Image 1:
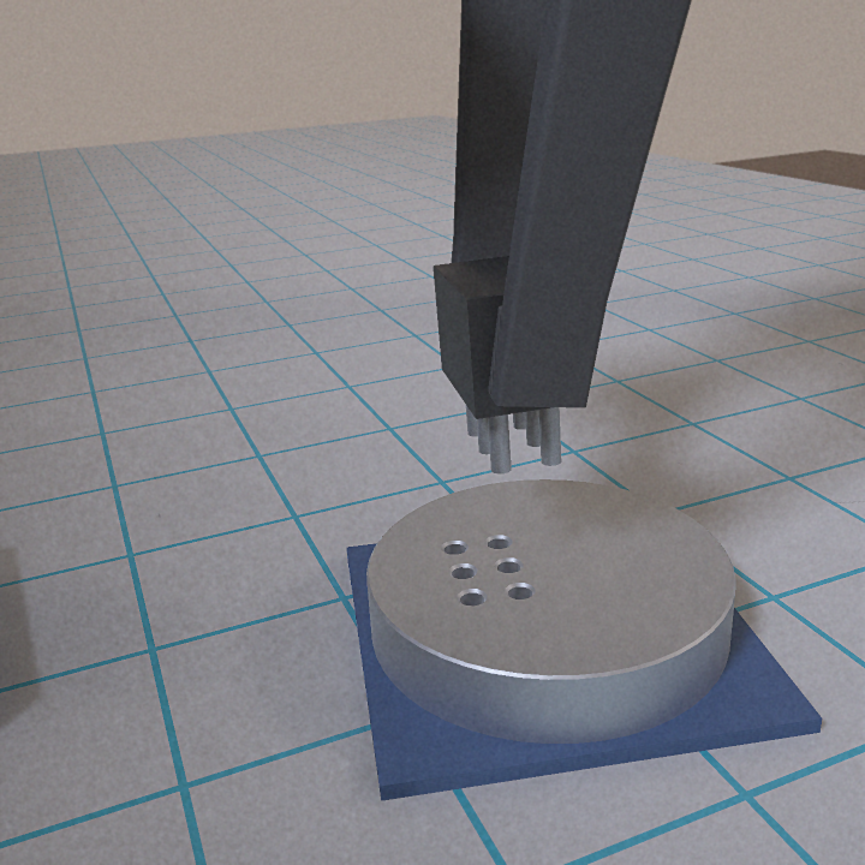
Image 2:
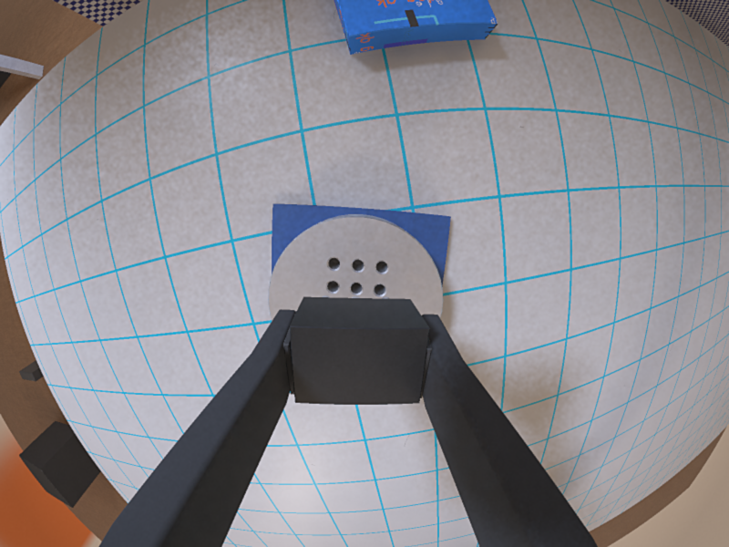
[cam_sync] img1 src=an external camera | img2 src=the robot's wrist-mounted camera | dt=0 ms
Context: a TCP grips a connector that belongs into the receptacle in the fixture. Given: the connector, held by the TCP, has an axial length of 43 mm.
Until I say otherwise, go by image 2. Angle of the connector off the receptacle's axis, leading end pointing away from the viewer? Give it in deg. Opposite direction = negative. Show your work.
Leading end at (355, 315)
30 mm back along its center line: (357, 349)
If it were straight, that would be at (353, 351)
The difference has a component of 2.6 px toward the viewer
At about 2.78 px/mm, that's 2.6 / 2.78 = 0.9 mm
Its rear end leans asin(0.9 / 30) = 2° that way, so its leading end points away from the viewer
Answer: 2

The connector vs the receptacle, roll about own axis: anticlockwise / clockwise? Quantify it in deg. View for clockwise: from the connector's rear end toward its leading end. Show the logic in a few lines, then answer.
Across its leading end, its midline runs from (321, 315) to (388, 316)
Matched to the receptacle, that would run from (321, 313) to (388, 317)
So it's rolled about 2° anticlockwise
Answer: anticlockwise, 2°

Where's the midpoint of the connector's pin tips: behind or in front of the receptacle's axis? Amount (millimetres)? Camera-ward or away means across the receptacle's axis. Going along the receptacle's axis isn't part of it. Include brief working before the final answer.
Image 2: leading end at (355, 315), receptacle at (357, 277)
Image 1: leading end at (512, 446), receptacle at (486, 568)
Let g be the gap along the axis, d the offset away from image 2's camera, and s the offset to the right in image 2
s ≈ 0.3 mm
In image 2 it looks 15.7 mm out along the axis: 0.25 g + 0.97 d = 15.7
In image 1 it looks 29.0 mm out along the axis: 0.84 g + 0.1 d + 0.52 s = 29.0
Solving: g = 33.4 mm, d = 7.6 mm
Answer: behind, 7.6 mm

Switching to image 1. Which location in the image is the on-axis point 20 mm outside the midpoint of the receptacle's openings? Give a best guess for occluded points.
(483, 499)

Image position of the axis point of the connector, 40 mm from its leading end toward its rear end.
(503, 285)

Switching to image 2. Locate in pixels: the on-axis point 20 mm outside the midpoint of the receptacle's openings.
(356, 288)

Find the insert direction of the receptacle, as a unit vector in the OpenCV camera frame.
[-0.01, -0.24, 0.97]

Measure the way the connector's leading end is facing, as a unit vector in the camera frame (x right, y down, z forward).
[-0.05, -0.21, 0.98]

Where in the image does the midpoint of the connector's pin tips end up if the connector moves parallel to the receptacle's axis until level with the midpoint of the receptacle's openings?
(356, 291)

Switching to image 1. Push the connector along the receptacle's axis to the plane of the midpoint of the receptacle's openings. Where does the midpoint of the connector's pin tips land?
(514, 563)
